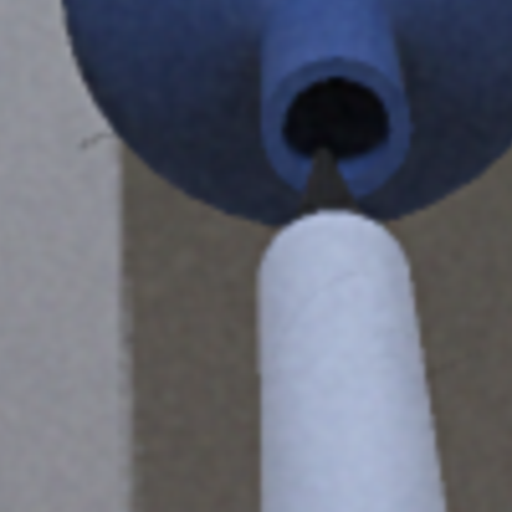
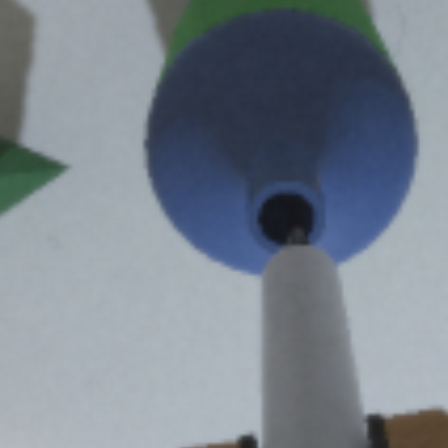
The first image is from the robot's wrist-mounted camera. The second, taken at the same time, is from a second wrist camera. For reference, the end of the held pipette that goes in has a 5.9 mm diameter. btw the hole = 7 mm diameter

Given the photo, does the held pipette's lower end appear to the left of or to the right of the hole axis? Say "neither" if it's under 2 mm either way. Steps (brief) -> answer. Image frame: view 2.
Tip at (296, 231), hole at (286, 218)
Gap along the axis ≈ 6.0 mm
Pushed straight in, it lands at (294, 217)
Its miss has a component of 8.3 px right
Scale that way ≈ 8.2 px/mm
Offset = 8.3 / 8.2 = 1.0 mm
=> neither
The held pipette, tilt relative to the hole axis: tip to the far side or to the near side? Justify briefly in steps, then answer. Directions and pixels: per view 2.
If it were straight, the held pipette would be seen about 17° from end-on
It's seen about 15° from end-on
Its back end leans 17 - 15 = 2° to the near side, so its tip points to the far side
=> far side
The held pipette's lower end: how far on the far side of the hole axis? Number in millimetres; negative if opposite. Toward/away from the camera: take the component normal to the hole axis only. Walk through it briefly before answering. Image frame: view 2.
View 2: tip at (296, 231), hole at (286, 218)
View 1: tip at (323, 157), hole at (336, 129)
Let g be the gap along the axis, d the offset away from view 2's camera, and s the offset to the right in view 2
s ≈ 1.0 mm
In view 2 it looks 1.6 mm out along the axis: 0.28 g + 0.96 d - 0.01 s = 1.6
In view 1 it looks 1.7 mm out along the axis: 0.3 g - 0.93 d - 0.19 s = 1.7
Solving: g = 6.0 mm, d = -0.1 mm
=> -0.1
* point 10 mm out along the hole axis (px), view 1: (342, 178)
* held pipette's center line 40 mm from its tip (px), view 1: (347, 435)
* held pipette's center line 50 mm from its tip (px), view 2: (309, 382)
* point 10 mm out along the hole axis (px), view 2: (288, 242)
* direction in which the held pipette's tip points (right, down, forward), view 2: [0.02, -0.13, 0.99]
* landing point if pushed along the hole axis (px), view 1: (320, 128)
